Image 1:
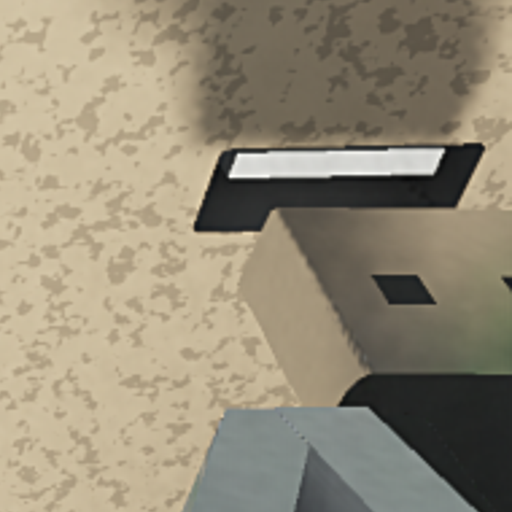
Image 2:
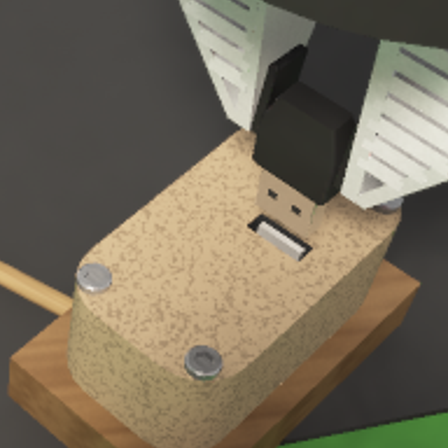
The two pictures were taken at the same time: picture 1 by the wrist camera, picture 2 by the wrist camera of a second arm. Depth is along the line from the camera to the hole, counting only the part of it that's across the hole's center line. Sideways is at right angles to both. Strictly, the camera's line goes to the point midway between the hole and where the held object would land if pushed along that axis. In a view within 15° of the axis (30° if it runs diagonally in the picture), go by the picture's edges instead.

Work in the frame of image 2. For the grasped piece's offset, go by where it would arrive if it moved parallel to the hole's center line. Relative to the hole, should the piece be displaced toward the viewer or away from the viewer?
Toward the viewer
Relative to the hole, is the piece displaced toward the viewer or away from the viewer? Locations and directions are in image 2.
Away from the viewer
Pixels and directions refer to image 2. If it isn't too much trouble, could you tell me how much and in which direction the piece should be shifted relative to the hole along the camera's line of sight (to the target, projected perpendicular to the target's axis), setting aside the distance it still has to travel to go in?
1 mm toward the camera
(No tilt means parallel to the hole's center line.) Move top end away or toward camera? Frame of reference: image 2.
away
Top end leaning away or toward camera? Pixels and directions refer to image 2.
toward
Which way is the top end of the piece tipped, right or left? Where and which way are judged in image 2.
It's tipped left.
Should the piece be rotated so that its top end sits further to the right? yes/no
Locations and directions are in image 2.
yes
